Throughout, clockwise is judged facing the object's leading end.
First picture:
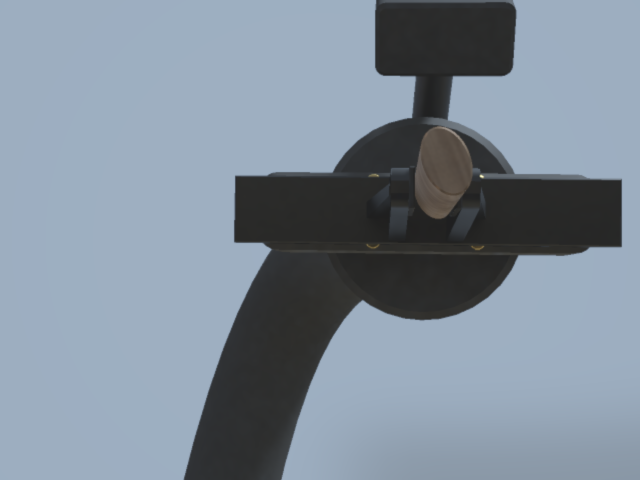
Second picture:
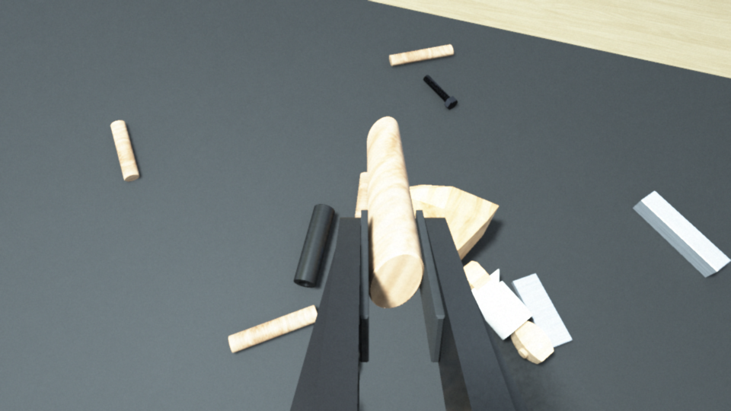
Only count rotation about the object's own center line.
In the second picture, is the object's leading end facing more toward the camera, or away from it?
away

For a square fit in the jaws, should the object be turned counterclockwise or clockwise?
clockwise
